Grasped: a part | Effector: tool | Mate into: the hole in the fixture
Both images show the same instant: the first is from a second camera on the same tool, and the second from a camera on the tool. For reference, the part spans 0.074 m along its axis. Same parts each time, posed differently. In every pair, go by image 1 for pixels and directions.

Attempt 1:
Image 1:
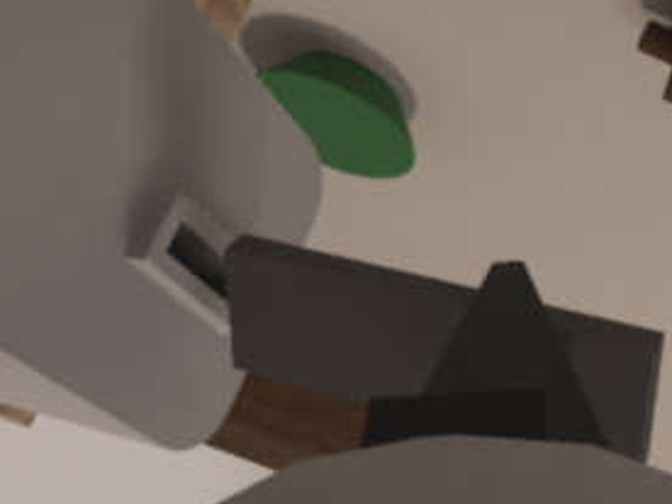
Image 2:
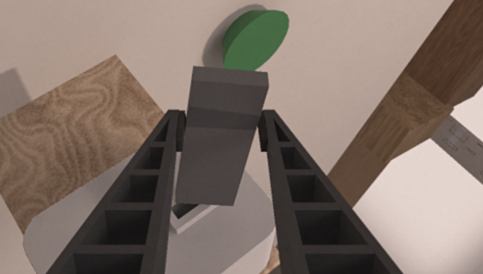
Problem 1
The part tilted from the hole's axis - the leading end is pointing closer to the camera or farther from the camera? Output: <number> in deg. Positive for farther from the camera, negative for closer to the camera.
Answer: -10
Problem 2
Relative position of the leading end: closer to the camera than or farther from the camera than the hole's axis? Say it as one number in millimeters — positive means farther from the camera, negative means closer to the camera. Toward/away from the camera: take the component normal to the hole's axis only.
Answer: -1.6
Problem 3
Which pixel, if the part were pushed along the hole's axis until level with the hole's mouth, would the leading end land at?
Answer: (201, 294)

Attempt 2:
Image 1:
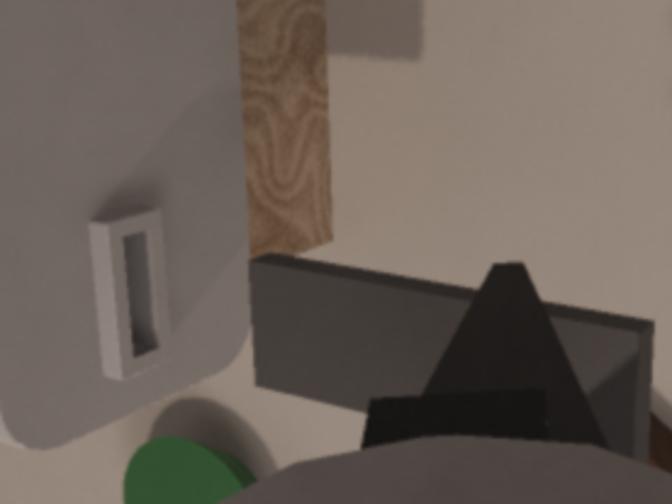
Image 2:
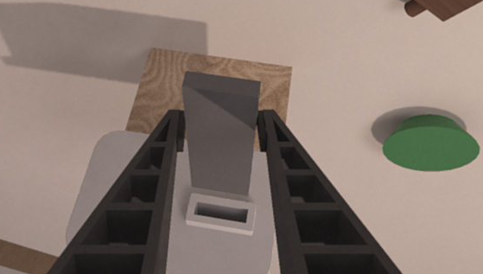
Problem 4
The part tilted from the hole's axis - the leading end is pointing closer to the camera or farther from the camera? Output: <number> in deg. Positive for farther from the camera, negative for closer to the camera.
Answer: 0
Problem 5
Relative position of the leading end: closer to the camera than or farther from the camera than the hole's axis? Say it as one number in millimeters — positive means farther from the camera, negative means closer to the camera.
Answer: -0.1
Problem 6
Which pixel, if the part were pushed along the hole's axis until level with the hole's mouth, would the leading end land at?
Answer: (141, 293)

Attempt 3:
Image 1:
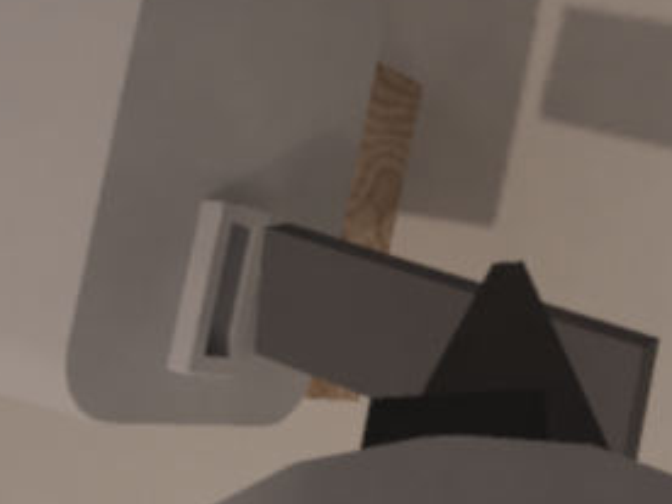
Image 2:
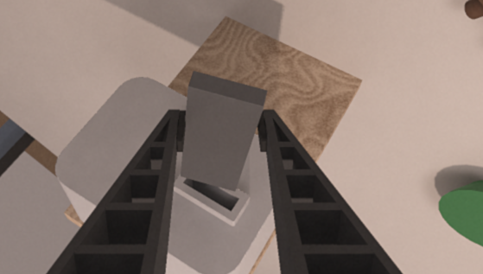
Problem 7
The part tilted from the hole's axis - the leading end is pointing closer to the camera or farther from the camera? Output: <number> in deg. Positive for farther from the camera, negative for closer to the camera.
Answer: 0
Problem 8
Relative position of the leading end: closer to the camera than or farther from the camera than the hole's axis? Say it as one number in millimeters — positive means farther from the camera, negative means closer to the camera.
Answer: 2.2
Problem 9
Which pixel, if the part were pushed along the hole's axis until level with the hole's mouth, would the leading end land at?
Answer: (240, 281)

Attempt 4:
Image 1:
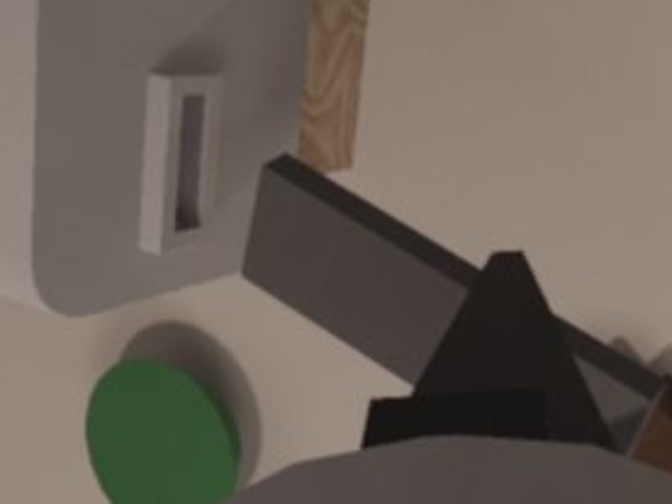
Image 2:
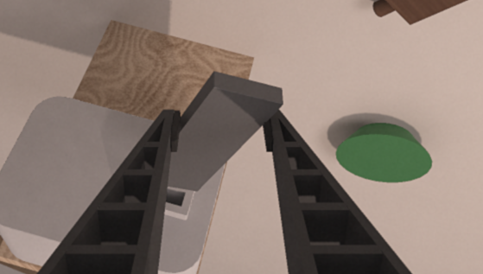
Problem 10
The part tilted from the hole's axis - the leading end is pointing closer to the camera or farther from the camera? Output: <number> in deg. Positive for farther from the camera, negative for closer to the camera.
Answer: -9
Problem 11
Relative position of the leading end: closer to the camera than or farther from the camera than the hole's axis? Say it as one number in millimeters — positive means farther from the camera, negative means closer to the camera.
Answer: 1.5
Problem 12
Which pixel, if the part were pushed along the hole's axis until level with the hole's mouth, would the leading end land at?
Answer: (189, 194)

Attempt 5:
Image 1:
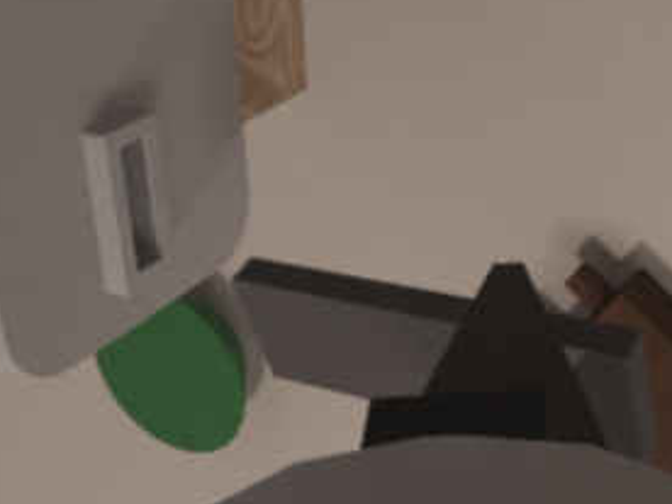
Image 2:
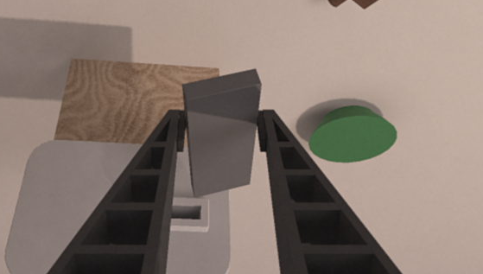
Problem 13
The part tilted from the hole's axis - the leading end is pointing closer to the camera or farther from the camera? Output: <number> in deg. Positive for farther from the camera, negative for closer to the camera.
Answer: 6
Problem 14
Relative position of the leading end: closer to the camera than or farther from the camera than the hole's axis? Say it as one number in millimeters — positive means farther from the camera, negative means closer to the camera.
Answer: 12.2
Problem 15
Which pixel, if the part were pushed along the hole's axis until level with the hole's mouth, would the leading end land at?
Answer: (162, 289)

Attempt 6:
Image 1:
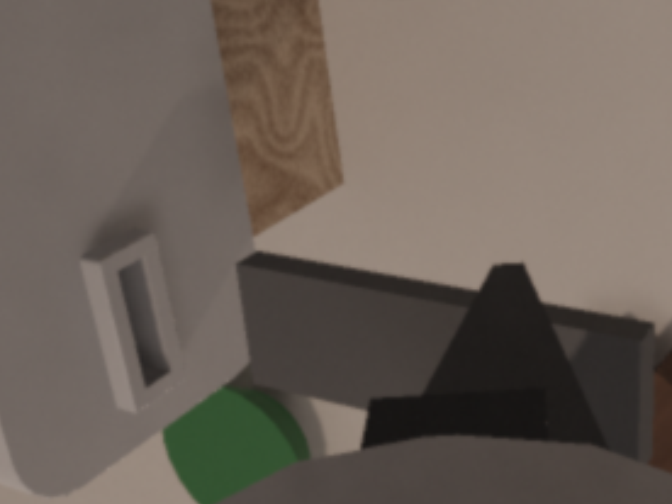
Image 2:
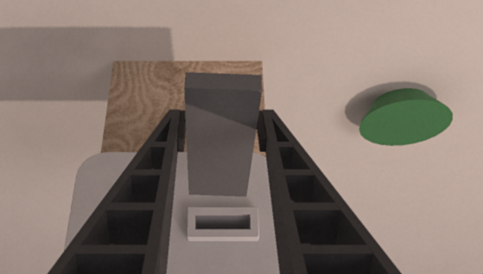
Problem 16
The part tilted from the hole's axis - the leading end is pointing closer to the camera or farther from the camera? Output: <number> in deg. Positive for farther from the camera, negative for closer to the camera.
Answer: -3
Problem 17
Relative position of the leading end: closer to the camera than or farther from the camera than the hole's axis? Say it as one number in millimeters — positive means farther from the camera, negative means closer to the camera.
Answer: 3.6
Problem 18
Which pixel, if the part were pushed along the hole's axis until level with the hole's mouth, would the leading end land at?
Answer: (166, 298)
